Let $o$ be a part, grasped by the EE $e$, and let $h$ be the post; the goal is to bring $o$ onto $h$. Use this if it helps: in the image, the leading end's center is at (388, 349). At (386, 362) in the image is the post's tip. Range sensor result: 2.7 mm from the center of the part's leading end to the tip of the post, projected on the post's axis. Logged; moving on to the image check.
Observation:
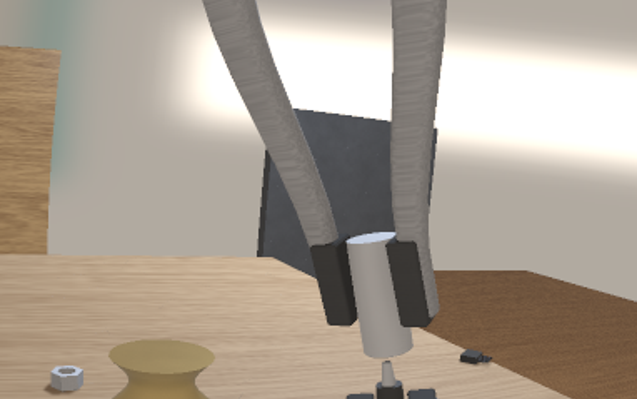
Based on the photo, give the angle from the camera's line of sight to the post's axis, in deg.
73
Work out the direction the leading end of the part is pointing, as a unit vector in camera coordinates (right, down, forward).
[0.14, 0.97, 0.21]
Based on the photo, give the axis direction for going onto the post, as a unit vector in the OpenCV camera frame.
[0.09, 0.98, 0.15]
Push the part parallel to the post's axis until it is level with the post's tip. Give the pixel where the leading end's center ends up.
(389, 359)
